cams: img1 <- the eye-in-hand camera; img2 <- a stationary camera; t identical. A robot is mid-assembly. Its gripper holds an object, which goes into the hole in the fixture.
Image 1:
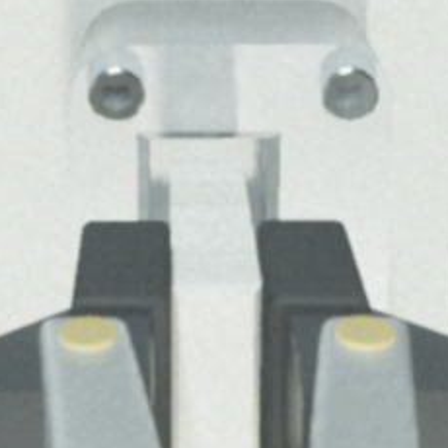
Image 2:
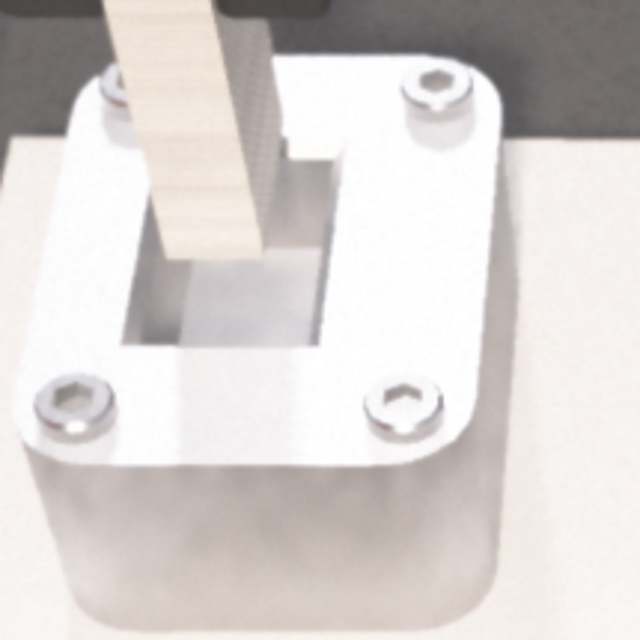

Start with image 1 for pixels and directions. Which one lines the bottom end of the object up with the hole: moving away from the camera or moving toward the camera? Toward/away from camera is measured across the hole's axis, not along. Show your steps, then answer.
Image 1: tip at (204, 227), hole at (208, 236)
Image 2: tip at (228, 192), hole at (236, 238)
Let g be the gap along the axis, d the offset away from image 1's camera, and s the offset to the right in image 1
s ≈ -0.3 mm
In image 1 it looks -1.0 mm out along the axis: 0.41 g + 0.91 d = -1.0
In image 2 it looks 3.9 mm out along the axis: 0.74 g - 0.66 d - 0.12 s = 3.9
Solving: g = 3.0 mm, d = -2.5 mm
So: Away

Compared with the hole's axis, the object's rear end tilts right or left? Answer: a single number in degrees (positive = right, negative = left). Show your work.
Tip at (204, 227)
30 mm back along its center line: (214, 358)
If it were straight, that would be at (214, 357)
The difference has a component of 0.6 px right
At about 10.59 px/mm, that's 0.6 / 10.59 = 0.1 mm
Its rear end leans asin(0.1 / 30) = 0° that way
So: 0
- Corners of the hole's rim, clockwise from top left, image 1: (148, 142), (269, 142), (265, 326), (149, 326)
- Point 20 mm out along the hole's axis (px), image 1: (214, 315)
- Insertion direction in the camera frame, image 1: [0.00, -0.24, 0.97]
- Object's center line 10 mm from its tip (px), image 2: (208, 101)
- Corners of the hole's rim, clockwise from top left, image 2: (171, 145), (331, 146), (306, 336), (136, 335)
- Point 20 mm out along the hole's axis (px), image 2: (196, 54)
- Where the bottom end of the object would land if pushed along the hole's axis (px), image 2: (234, 218)
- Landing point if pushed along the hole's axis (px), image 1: (204, 216)
